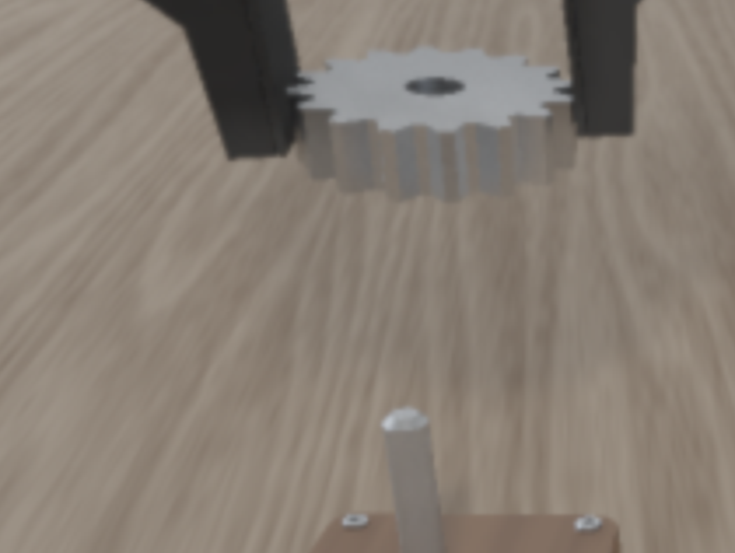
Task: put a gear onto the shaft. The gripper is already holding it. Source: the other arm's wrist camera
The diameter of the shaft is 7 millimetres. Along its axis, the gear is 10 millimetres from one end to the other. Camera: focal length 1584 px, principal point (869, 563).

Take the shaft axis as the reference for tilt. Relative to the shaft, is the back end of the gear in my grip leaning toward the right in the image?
Yes

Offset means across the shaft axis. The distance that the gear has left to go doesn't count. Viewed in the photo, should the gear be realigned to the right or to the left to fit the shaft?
Left

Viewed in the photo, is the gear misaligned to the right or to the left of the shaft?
Right

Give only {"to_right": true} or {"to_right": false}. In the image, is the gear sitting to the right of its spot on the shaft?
{"to_right": true}

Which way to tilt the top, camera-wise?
Away from the camera.

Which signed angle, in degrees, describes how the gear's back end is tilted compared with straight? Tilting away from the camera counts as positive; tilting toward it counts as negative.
-5°
